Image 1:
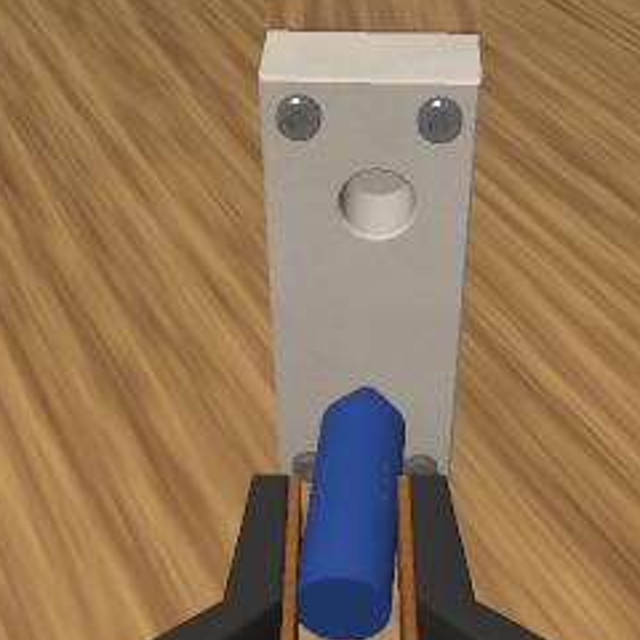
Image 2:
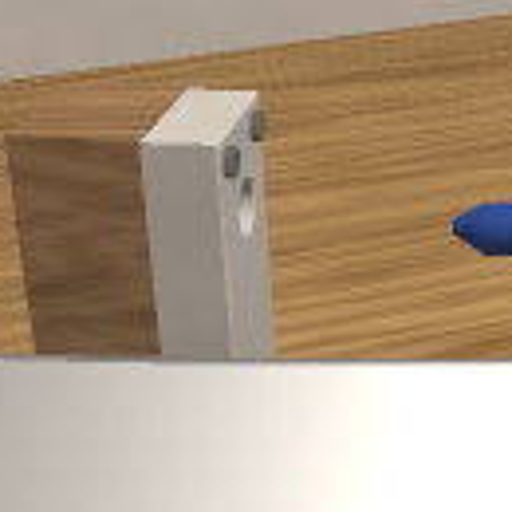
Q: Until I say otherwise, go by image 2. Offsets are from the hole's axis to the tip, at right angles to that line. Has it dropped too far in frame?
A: Yes

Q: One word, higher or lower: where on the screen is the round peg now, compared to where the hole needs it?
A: lower

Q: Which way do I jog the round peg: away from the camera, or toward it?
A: toward
